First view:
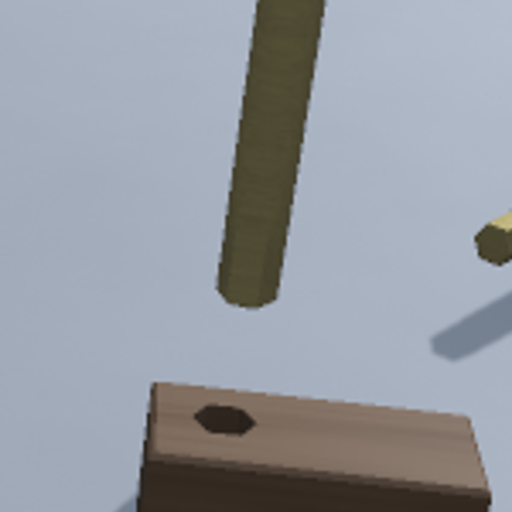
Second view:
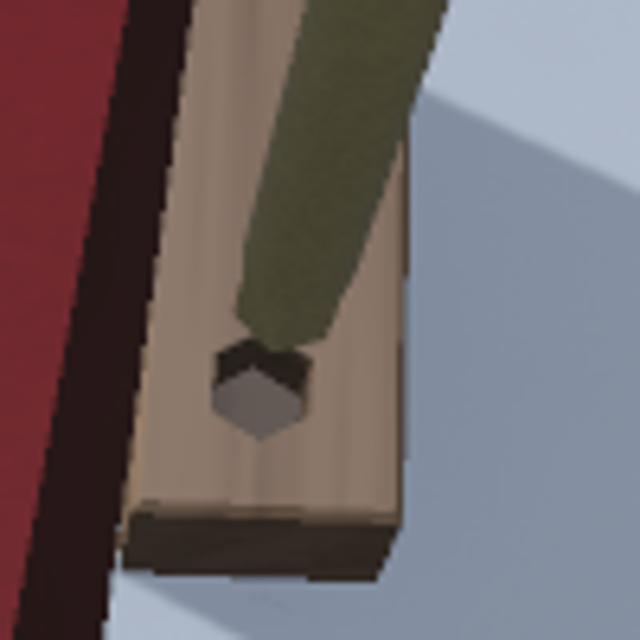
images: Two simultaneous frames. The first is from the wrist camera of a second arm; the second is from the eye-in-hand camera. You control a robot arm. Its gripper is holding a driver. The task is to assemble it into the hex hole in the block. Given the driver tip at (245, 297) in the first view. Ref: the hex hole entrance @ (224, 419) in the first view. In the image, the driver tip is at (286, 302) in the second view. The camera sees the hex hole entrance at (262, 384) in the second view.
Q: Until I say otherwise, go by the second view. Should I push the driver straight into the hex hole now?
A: Not yet. Roll the driver 12 deg anticlockwise, as seen from its back end. Then push it straight in.
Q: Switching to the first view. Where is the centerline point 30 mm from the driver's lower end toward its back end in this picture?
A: (281, 68)
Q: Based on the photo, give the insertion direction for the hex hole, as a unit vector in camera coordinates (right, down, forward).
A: [-0.08, 0.88, 0.46]
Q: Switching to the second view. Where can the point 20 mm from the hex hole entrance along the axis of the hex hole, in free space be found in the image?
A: (289, 296)
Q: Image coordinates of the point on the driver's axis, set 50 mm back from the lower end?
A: (373, 12)
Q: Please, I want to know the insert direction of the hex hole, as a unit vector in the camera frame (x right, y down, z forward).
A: [-0.16, 0.52, 0.84]
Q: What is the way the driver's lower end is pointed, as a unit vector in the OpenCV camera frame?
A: [-0.16, 0.52, 0.84]
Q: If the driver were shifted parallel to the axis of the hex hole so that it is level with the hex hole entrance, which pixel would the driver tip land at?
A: (262, 381)
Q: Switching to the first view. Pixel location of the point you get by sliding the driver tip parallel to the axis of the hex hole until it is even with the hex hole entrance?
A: (226, 420)
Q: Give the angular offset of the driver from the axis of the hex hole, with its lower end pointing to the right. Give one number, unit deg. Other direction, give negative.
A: 0
